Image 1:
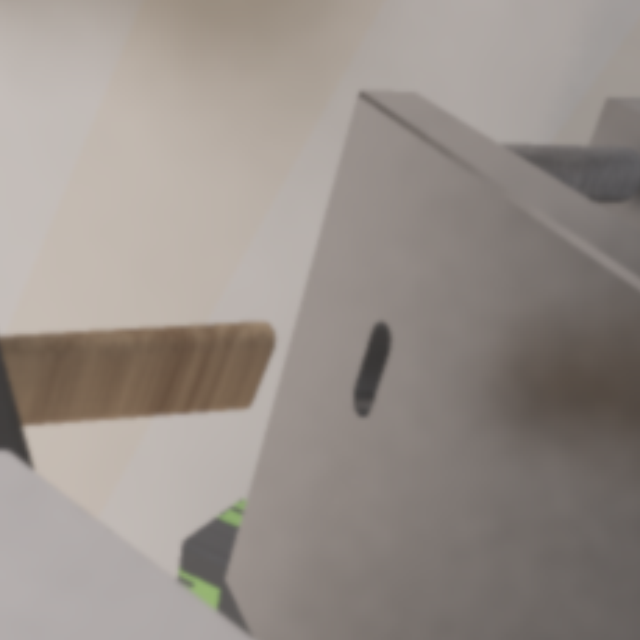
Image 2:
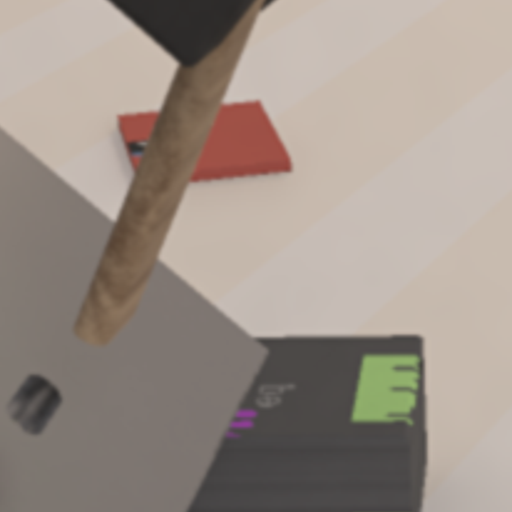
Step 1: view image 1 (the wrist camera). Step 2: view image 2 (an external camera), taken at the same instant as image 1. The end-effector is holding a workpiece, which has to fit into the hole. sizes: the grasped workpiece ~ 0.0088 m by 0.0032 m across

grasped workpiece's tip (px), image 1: (253, 365)
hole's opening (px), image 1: (371, 370)
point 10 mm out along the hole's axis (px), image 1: (256, 366)
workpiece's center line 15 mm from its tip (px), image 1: (100, 376)
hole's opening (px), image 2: (34, 404)
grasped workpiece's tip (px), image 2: (104, 320)
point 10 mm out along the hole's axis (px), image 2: (103, 324)
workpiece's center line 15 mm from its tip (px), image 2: (166, 168)
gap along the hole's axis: 10.4 mm
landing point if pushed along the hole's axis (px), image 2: (33, 403)
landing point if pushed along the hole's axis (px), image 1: (372, 370)

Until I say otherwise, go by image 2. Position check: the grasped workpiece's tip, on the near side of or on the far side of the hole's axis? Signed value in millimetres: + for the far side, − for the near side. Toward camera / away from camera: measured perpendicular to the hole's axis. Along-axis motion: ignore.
-0.1

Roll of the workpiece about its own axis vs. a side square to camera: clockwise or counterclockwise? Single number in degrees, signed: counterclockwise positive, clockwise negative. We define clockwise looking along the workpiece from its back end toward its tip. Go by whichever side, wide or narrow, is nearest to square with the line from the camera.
-11

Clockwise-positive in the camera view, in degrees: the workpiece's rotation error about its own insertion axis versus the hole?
5°

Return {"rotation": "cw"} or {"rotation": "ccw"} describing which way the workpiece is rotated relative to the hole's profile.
{"rotation": "cw"}

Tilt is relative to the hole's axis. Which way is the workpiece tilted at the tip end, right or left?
Right

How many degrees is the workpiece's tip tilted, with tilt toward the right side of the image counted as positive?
16°

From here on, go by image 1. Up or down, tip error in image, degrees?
Up 5°

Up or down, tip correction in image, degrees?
Down 5°
